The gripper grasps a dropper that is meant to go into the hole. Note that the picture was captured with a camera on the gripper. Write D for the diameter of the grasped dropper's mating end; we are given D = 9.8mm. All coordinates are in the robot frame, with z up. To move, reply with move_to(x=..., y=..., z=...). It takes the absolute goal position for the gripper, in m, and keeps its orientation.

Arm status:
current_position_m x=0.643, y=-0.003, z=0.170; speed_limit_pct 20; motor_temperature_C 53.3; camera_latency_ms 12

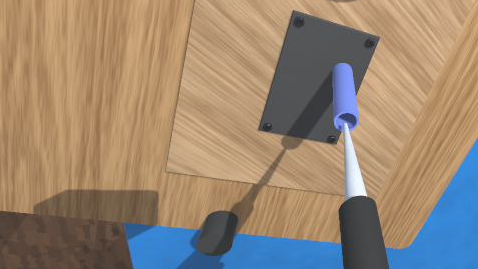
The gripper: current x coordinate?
0.643
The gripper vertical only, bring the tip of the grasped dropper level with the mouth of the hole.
move_to(x=0.643, y=-0.003, z=0.168)
